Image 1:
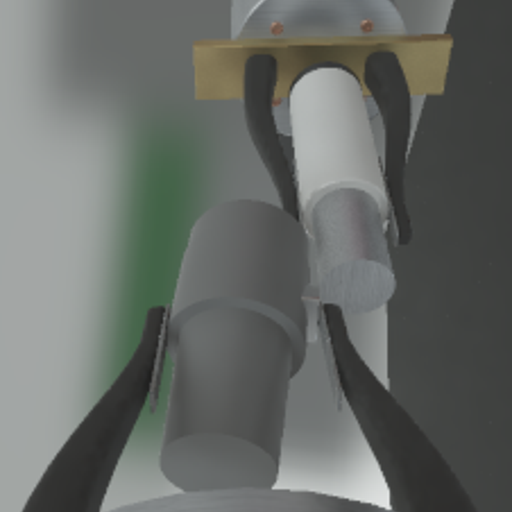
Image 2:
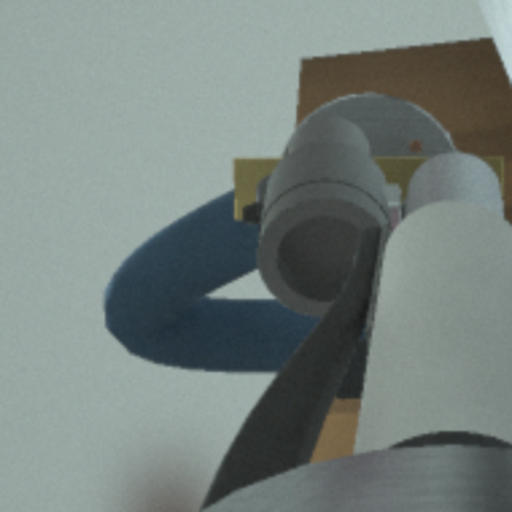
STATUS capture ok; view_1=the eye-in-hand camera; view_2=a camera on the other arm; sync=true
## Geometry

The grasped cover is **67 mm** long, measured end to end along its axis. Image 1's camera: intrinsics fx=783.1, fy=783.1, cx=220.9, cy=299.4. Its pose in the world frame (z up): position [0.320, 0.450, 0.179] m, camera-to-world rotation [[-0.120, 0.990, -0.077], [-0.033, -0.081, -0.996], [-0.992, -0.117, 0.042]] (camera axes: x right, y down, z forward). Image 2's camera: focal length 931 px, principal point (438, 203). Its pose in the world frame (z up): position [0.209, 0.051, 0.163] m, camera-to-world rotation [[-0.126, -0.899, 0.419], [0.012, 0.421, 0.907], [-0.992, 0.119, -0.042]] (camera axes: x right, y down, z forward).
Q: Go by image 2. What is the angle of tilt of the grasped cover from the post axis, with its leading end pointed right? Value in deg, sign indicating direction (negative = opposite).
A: +6
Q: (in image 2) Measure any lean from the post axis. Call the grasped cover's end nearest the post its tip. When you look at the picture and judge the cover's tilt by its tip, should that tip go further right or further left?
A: The tip should go further left.
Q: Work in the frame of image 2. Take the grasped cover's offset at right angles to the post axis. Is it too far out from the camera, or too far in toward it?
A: Too far out from the camera, 21.4 mm.
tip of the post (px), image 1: (357, 287)
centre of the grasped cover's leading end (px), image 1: (249, 247)
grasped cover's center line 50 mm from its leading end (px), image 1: (227, 400)
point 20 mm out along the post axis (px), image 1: (366, 341)
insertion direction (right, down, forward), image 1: [0.01, -0.69, 0.72]
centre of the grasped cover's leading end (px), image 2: (325, 259)
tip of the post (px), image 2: (454, 195)
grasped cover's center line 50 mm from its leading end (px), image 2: (329, 176)
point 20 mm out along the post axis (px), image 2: (454, 162)
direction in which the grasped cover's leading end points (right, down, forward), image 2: [0.09, 0.41, -0.91]
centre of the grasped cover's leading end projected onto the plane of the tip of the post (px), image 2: (324, 263)
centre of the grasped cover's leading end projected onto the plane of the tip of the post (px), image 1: (249, 242)
